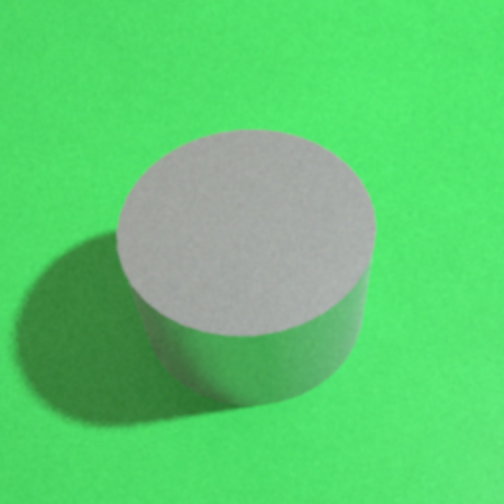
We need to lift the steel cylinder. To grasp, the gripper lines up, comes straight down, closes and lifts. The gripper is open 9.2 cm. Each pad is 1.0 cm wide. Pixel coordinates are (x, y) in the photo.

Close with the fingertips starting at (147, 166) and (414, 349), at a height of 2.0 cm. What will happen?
It's held firmly, and lifts cleanly.
